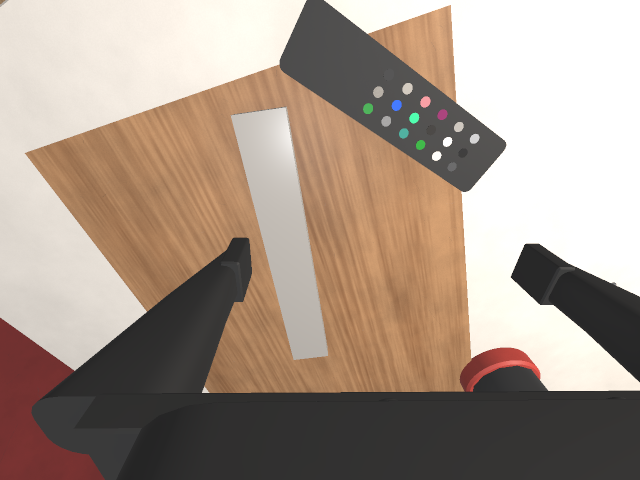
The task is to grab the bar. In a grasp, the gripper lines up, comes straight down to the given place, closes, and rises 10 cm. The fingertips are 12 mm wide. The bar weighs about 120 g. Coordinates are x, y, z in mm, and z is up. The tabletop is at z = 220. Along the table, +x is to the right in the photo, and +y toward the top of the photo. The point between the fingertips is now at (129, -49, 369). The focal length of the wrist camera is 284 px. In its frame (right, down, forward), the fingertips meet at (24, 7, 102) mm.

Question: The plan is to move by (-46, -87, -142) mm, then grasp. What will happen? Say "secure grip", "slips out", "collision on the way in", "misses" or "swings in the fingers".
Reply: secure grip

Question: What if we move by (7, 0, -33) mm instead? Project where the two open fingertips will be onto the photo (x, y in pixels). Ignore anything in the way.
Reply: (280, 218) and (486, 222)

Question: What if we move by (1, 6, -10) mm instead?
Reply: (257, 227) and (507, 233)

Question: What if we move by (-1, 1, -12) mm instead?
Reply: (252, 237) and (494, 242)

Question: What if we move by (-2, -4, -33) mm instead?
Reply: (261, 227) and (465, 231)
